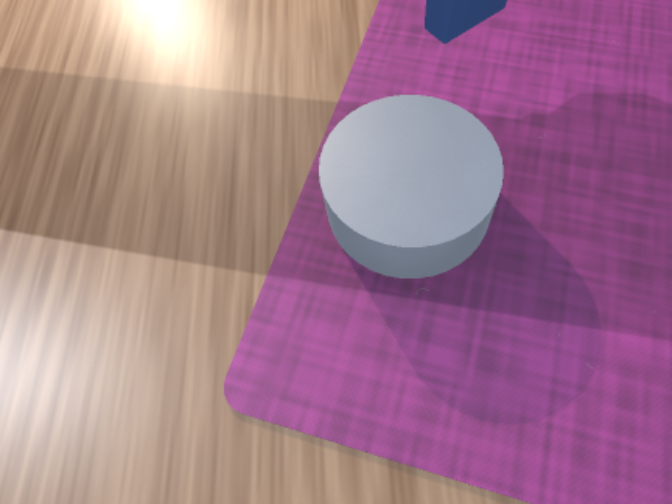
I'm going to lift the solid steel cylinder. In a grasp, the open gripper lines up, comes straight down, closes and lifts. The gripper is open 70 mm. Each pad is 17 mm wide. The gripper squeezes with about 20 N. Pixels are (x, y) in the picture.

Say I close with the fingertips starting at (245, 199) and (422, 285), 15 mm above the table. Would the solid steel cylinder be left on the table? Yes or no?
Yes
